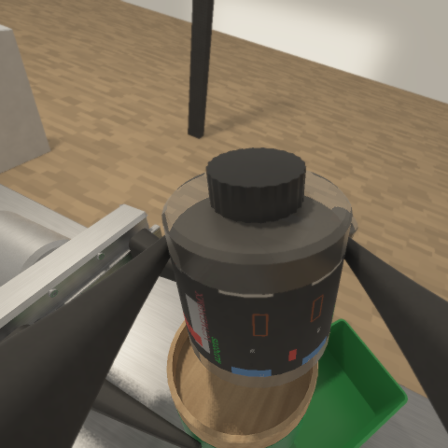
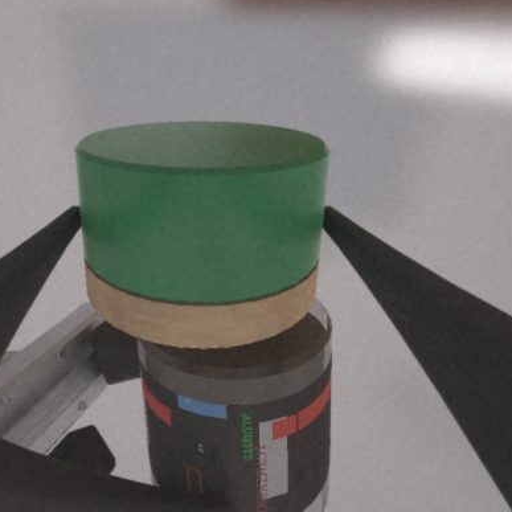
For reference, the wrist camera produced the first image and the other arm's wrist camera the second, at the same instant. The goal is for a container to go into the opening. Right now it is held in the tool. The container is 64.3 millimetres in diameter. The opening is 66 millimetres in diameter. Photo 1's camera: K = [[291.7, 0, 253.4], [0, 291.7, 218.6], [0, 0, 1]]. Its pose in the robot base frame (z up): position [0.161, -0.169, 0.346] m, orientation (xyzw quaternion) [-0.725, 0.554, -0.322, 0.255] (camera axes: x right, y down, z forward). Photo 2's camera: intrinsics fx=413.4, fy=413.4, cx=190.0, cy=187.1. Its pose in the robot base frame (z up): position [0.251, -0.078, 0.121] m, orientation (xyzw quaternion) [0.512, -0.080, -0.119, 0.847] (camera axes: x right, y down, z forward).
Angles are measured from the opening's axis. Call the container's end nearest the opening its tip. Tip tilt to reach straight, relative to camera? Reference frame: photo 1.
5° away from the camera.
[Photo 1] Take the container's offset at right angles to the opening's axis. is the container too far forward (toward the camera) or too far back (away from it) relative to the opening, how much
too far back, 8.3 mm
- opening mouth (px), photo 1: (243, 352)
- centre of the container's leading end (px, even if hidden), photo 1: (258, 319)
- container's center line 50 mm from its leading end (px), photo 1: (257, 232)
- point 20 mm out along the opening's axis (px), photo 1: (242, 329)
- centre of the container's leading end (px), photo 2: (231, 310)
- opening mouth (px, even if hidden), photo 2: (200, 275)
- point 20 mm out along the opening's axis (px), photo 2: (199, 328)
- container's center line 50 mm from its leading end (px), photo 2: (236, 434)
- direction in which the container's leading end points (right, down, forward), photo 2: [-0.06, -0.97, -0.22]
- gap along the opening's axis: 14.6 mm
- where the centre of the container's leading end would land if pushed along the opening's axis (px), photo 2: (232, 271)
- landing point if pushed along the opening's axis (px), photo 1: (257, 336)
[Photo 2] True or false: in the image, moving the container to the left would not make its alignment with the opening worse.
True
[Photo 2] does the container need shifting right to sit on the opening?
no
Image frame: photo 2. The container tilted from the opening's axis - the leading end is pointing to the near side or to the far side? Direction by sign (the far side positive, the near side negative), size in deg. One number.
4
